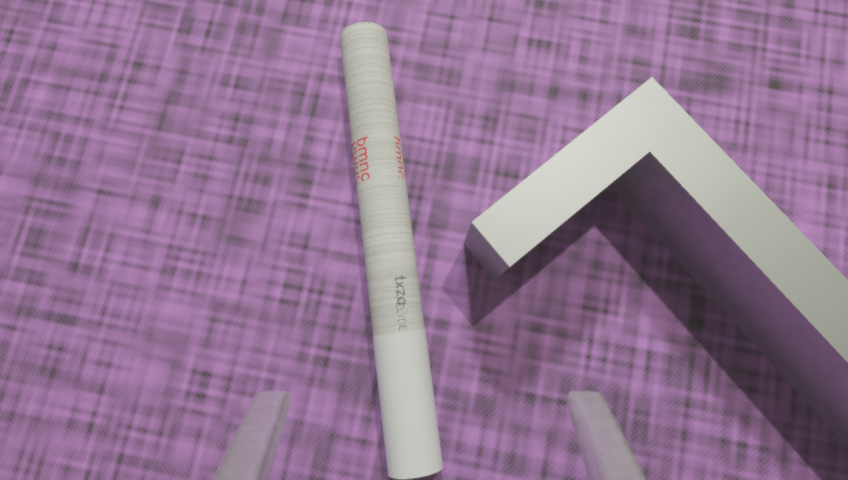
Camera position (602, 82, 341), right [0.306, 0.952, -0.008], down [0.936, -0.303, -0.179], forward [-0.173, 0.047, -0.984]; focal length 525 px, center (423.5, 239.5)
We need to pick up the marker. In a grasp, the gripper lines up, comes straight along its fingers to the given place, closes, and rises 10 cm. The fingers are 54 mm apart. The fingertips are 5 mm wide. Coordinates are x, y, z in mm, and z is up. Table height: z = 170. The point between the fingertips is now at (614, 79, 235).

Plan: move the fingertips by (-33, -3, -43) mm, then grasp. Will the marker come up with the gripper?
No.

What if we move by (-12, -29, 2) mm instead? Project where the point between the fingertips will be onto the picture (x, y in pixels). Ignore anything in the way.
(267, 384)

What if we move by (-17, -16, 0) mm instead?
(326, 338)
